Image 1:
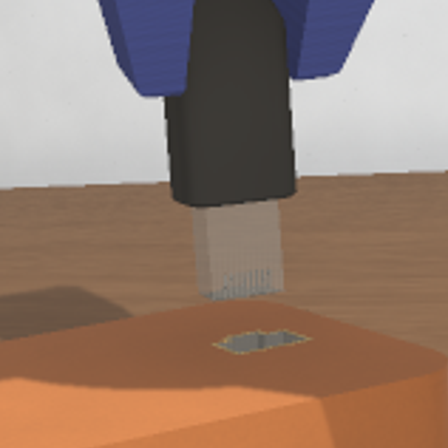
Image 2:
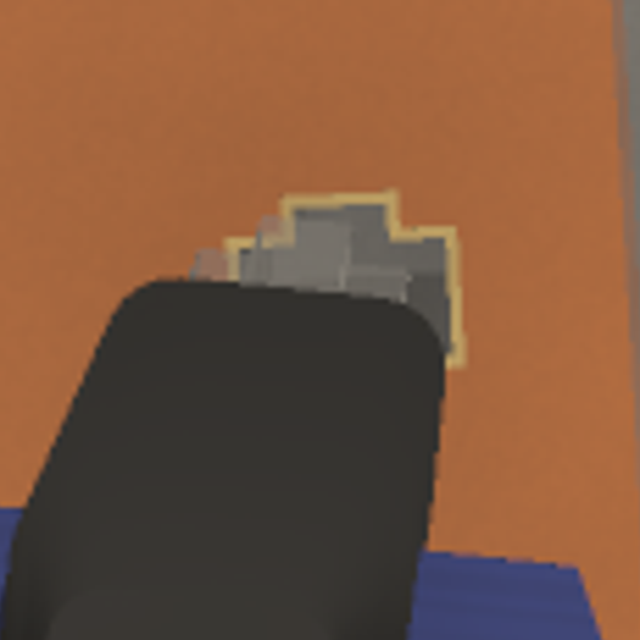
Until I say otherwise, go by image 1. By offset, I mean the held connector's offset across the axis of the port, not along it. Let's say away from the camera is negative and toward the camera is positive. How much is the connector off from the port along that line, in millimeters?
-0.9 mm

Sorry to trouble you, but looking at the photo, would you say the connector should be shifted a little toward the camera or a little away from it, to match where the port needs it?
toward

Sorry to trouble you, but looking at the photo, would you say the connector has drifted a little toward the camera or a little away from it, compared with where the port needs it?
away

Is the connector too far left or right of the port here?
left
